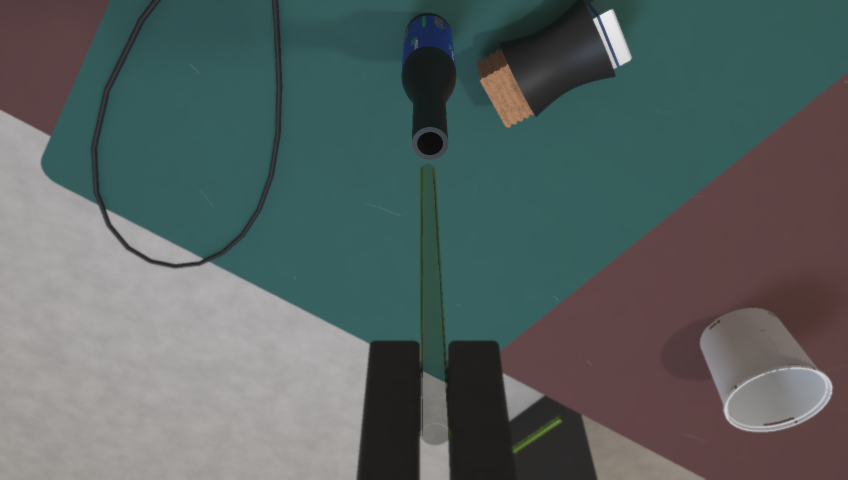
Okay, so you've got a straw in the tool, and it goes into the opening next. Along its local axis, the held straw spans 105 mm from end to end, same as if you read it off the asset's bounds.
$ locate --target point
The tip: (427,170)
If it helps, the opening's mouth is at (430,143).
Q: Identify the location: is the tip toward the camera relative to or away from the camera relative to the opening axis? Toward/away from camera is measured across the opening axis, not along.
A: Toward
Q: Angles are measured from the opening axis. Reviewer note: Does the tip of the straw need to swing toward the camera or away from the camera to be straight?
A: The tip needs to swing 8.7° toward the camera.
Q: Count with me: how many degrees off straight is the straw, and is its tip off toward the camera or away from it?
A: 8.7 degrees, away from the camera.
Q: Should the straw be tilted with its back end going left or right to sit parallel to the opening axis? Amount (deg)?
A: Left, 0.5 degrees
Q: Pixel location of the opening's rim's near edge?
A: (429,131)
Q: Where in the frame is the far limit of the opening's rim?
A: (430,155)
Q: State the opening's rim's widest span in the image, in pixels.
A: 26 px
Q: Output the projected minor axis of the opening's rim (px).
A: 23 px
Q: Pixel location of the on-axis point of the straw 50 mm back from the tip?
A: (430,252)
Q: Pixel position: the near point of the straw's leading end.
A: (427,163)
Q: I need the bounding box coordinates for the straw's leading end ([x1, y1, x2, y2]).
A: [420, 163, 435, 177]
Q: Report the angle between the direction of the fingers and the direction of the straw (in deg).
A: 8.8 degrees
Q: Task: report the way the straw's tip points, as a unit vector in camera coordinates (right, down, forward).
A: [-0.01, -0.48, 0.88]
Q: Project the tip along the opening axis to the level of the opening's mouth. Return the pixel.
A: (427,139)
